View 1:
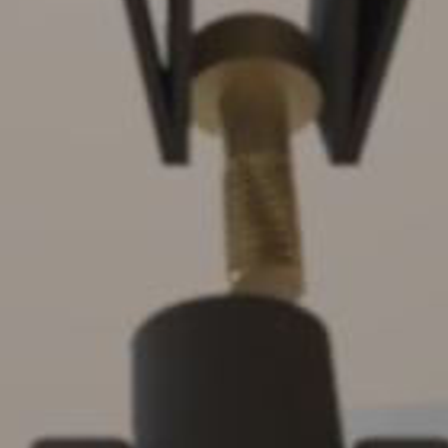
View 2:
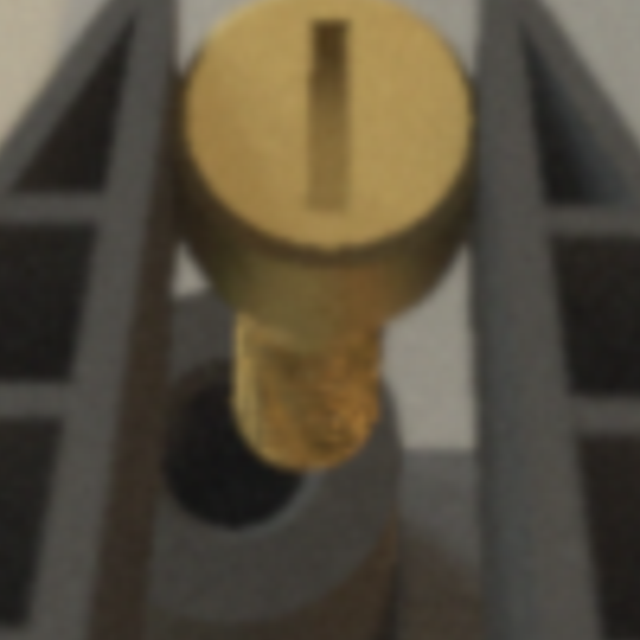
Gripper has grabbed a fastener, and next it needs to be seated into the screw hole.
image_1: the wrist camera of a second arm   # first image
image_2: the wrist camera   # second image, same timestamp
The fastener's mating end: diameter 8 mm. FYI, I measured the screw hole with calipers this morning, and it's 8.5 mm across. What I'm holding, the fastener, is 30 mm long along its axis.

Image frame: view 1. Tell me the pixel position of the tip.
(266, 291)
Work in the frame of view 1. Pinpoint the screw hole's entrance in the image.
(230, 345)
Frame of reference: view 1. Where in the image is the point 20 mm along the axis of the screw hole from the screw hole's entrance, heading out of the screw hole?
(216, 163)
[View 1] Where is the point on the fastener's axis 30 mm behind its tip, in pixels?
(248, 52)
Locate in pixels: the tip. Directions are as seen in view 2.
(306, 402)
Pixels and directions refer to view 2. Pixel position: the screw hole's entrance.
(234, 446)
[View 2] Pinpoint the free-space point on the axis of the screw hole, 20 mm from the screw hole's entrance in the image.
(230, 283)
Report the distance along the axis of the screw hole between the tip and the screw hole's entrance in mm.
5.6 mm
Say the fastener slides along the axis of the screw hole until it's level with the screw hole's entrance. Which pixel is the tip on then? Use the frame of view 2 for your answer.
(305, 445)
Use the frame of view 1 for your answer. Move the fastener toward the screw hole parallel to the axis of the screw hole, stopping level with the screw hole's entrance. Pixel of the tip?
(272, 346)
